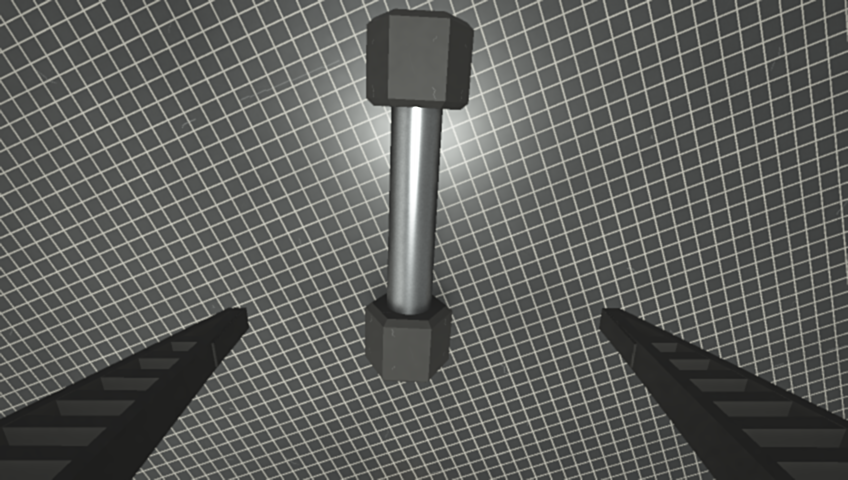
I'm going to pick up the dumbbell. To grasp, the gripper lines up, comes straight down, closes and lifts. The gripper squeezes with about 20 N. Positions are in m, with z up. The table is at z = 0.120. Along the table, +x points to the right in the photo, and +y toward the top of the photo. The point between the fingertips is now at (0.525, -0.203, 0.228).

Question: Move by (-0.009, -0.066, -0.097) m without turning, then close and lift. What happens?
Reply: It swings in the fingers, since they grip too far from its center of mass.

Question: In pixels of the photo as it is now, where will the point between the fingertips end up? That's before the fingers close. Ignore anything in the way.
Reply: (408, 337)

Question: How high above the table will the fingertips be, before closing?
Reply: 0.011 m
